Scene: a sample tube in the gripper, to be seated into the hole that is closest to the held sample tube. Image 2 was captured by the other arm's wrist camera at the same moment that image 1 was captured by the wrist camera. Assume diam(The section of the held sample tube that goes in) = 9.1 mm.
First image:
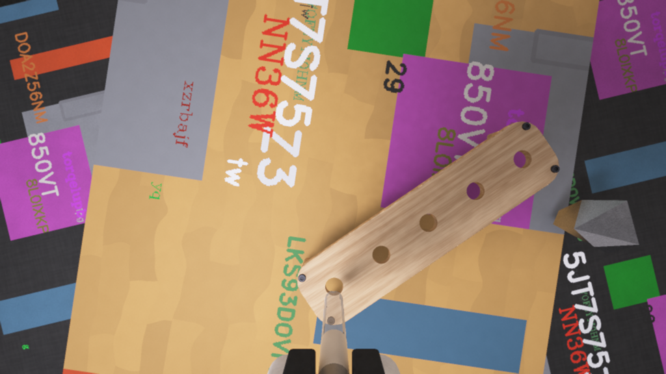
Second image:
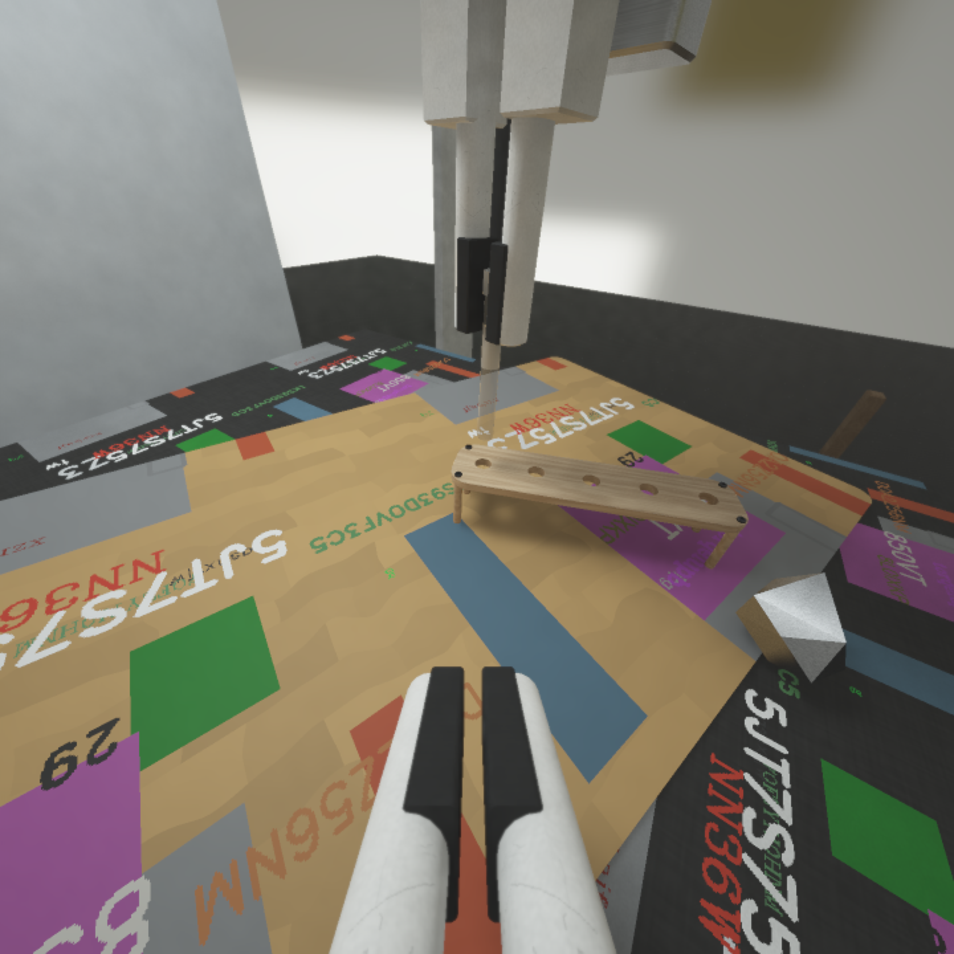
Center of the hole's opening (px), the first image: (334, 286)
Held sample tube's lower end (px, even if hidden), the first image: (333, 299)
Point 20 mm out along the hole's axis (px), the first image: (334, 300)
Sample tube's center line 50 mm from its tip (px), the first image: (333, 355)
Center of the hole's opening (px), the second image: (483, 463)
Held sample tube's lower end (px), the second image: (484, 436)
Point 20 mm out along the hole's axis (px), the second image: (485, 435)
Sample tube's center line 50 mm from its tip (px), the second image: (491, 348)
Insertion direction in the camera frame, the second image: [-0.04, 0.79, 0.62]
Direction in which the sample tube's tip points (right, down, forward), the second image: [-0.04, 0.79, 0.61]
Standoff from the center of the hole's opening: 19 mm
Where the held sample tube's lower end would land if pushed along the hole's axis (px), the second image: (482, 463)
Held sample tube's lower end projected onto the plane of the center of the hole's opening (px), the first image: (333, 286)
